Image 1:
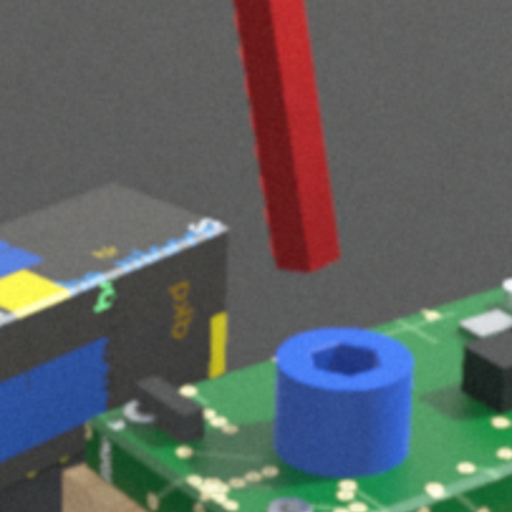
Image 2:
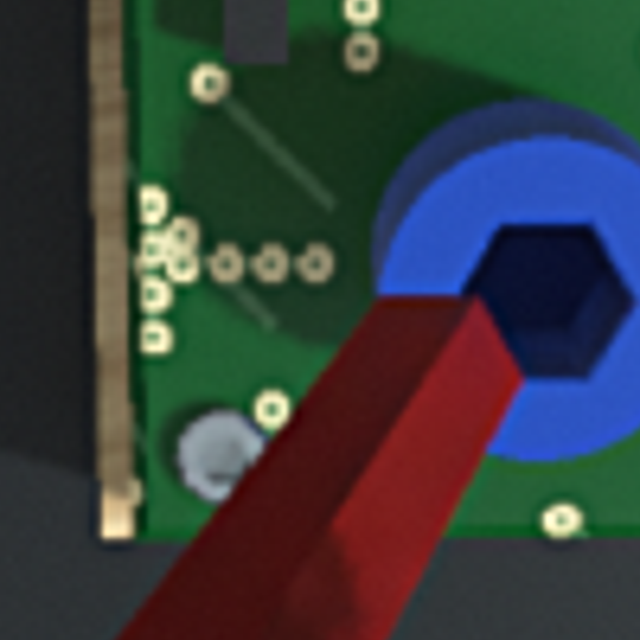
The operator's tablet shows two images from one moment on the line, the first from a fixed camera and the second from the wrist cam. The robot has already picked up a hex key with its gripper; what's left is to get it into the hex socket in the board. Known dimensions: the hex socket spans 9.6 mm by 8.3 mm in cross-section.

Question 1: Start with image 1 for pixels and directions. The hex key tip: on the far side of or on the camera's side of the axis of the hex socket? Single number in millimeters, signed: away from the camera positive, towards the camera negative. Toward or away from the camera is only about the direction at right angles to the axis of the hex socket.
-4.3
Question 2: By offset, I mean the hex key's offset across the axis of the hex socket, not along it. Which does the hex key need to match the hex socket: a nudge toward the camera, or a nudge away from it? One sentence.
It needs a nudge away from the camera.
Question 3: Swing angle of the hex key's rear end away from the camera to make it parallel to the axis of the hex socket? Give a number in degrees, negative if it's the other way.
7
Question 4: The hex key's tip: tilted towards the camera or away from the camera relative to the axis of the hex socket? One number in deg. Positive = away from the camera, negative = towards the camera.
7
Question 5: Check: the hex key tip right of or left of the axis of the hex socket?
left
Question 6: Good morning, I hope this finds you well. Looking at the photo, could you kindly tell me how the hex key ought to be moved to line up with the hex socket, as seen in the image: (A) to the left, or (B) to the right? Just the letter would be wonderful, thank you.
B
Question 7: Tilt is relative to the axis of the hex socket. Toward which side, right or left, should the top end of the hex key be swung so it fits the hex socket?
right
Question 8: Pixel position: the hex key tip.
[306, 257]
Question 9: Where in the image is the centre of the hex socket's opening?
[344, 358]
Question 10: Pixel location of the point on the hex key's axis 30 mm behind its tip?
[274, 43]
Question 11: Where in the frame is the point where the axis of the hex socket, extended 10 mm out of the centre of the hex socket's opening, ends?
[347, 286]
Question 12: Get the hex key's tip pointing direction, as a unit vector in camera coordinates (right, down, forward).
[0.12, 0.90, 0.42]
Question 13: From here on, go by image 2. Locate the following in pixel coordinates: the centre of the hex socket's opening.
[543, 302]
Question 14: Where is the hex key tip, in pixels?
[430, 374]
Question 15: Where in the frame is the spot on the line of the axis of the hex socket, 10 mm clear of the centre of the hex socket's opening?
[559, 345]
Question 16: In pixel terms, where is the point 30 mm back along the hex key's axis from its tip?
[319, 545]
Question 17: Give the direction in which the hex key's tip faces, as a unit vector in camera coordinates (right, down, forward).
[0.20, -0.36, 0.91]
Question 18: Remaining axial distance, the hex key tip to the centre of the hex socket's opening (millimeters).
15.8 mm
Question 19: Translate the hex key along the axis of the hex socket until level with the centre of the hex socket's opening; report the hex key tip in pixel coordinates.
[415, 302]
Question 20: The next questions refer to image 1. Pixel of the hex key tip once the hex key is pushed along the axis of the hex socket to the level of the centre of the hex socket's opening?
[302, 372]
